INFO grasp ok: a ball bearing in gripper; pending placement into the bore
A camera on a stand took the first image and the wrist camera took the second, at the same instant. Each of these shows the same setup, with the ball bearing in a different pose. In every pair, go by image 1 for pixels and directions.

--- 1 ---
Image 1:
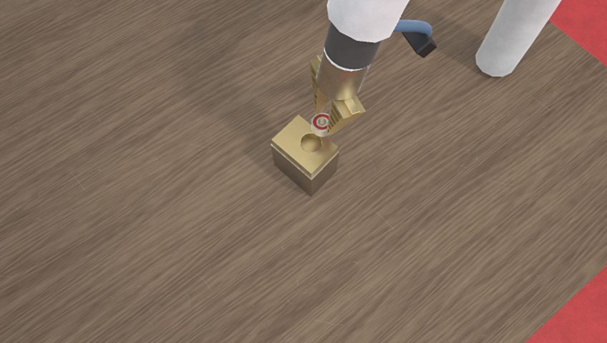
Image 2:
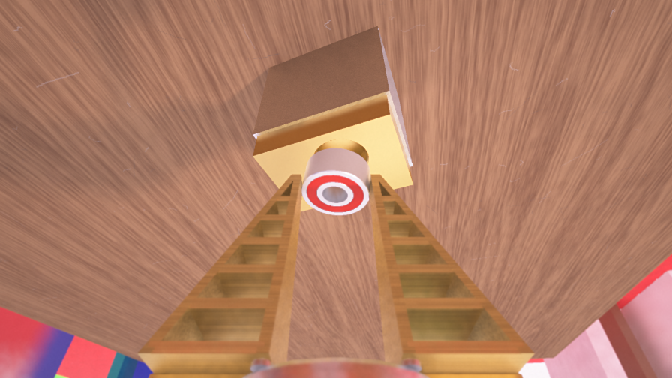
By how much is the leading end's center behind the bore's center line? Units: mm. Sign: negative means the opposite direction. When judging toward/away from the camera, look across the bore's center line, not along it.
11.3
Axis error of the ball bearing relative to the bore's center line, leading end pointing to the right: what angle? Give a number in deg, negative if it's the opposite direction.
2
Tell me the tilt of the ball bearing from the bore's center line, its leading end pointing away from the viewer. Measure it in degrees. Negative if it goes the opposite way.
-6
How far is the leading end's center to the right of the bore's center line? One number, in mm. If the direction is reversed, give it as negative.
17.0
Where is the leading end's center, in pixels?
[322, 127]
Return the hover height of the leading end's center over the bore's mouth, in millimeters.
29.1

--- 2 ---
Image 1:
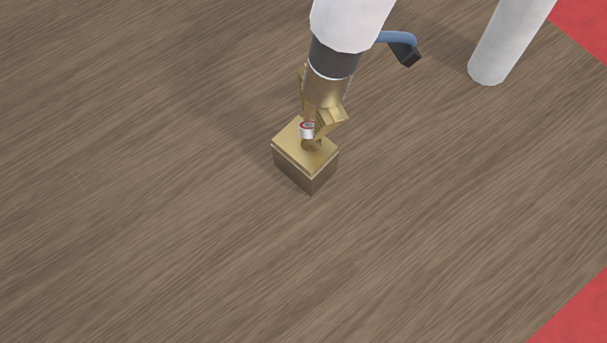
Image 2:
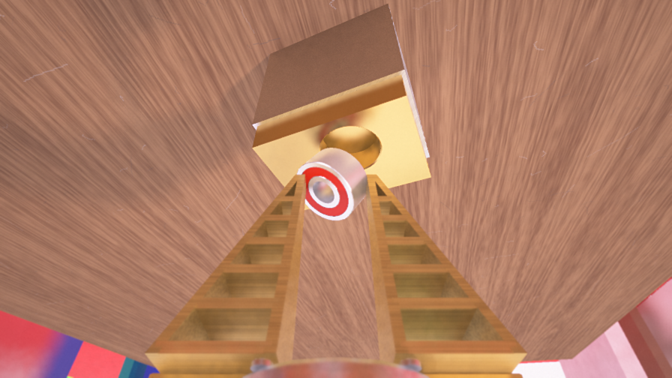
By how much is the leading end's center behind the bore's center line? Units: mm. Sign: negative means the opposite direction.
5.5
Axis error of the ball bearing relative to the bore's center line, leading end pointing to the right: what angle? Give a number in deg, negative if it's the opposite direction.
2
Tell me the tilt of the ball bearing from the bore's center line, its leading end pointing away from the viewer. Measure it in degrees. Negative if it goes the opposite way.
-33
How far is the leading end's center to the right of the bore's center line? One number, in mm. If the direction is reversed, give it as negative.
-3.0
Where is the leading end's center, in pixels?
[309, 133]
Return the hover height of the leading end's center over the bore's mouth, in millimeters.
19.3
